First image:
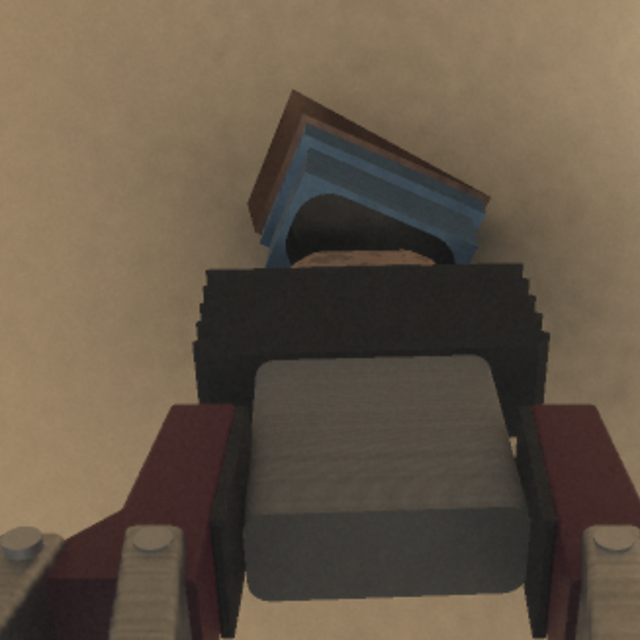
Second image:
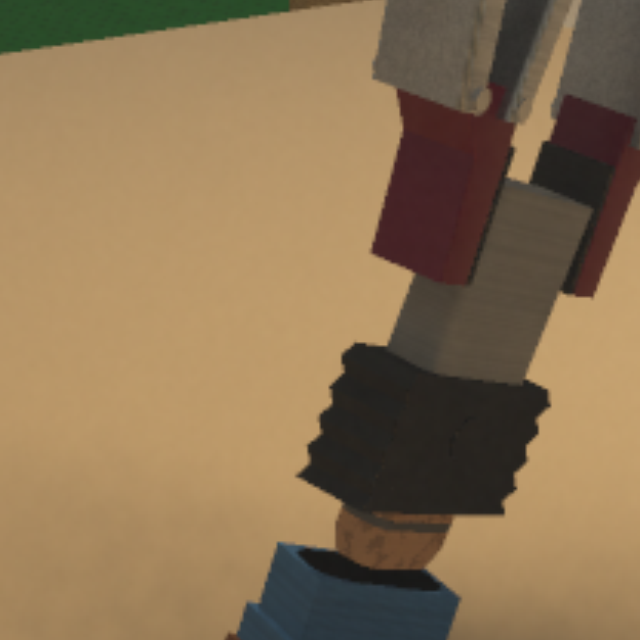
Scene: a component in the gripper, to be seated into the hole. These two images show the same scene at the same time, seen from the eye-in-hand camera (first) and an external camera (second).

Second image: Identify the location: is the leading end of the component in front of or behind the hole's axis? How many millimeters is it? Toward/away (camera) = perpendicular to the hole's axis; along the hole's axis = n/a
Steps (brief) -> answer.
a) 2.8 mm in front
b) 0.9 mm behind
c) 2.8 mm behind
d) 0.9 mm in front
The second image: tip at (380, 557), hole at (369, 569)
The first image: tip at (362, 278), hole at (371, 257)
Let g be the gap along the axis, d the offset away from the second image's camera, and s the offset to the right in the second image
s ≈ 1.5 mm
In the second image it looks 3.3 mm out along the axis: 0.96 g + 0.27 d = 3.3
In the first image it looks -1.5 mm across the axis (right is positive): 0.83 d + 0.56 s = -1.5
Solving: g = 4.2 mm, d = -2.8 mm
So: a

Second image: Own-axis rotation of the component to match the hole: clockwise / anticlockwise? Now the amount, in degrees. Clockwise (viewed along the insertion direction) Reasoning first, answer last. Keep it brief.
Across its tip, its midline runs from (360, 546) to (400, 569)
Matched to the hole, that would run from (368, 547) to (393, 568)
So it's rolled about 24° anticlockwise
So: clockwise, 24°

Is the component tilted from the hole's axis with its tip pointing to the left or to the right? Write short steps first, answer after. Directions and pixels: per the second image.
Tip at (380, 557)
50 mm back along its center line: (463, 348)
If it were straight, that would be at (450, 344)
The difference has a component of 13.1 px to the right
At about 4.66 px/mm, that's 13.1 / 4.66 = 2.8 mm
Its rear end leans asin(2.8 / 50) = 3° that way, so its tip points to the left
So: left

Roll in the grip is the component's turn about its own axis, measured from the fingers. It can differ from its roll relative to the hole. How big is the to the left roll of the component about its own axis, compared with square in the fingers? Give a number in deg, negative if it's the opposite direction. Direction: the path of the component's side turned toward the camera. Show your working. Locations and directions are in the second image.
Across its tip, its midline runs from (360, 546) to (400, 569)
Square in the fingers, that would run from (360, 546) to (400, 569)
So it's rolled about 0°
So: 0

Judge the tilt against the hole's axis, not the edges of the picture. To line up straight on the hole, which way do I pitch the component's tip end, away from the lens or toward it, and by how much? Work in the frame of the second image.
Away from the lens, 2°

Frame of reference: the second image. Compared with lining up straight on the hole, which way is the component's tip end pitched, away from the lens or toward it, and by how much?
Toward the lens, 2°
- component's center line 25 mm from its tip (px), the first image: (368, 338)
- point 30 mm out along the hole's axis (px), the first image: (369, 322)
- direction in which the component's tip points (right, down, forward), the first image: [-0.05, -0.56, 0.83]
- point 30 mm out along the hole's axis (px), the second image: (410, 445)
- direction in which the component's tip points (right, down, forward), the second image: [-0.34, 0.89, 0.29]
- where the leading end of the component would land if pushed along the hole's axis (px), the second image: (375, 575)
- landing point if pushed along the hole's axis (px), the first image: (363, 270)

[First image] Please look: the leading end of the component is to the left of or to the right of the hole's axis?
left

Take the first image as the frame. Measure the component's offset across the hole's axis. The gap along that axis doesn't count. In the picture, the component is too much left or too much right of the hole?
Too much left
